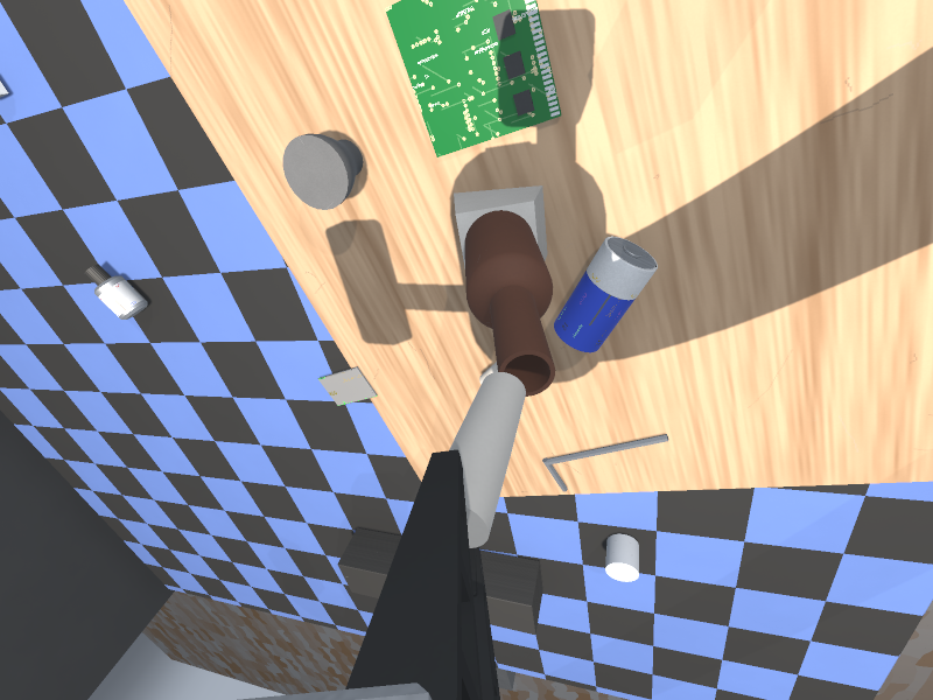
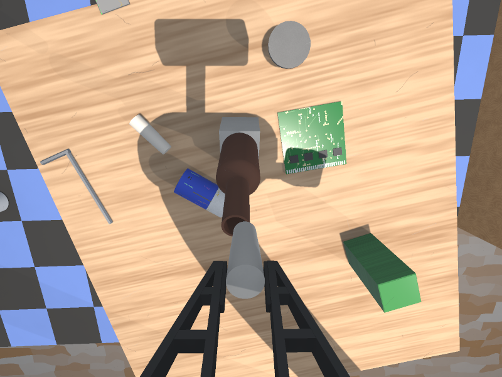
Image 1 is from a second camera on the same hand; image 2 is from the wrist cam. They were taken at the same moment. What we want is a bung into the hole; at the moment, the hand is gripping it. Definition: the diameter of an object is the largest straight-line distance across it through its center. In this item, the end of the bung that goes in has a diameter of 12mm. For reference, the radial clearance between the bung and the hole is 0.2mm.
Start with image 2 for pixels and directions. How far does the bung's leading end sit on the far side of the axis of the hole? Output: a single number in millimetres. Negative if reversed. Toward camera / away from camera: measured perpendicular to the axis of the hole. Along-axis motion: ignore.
-7
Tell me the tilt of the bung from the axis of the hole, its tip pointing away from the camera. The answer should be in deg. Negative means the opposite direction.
18
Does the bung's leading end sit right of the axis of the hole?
Yes
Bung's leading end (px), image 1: (503, 390)
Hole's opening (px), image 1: (526, 374)
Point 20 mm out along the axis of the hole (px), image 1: (537, 425)
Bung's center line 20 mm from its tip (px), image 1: (481, 450)
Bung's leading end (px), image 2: (244, 232)
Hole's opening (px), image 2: (235, 226)
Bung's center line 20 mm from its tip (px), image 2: (245, 253)
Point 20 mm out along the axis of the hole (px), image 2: (234, 255)
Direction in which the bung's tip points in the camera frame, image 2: [-0.03, -0.26, 0.97]
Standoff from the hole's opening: 12 mm
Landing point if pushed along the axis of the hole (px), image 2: (244, 216)
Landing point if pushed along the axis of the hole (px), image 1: (499, 362)
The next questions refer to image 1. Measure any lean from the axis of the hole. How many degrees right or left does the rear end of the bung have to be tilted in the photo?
18° right.
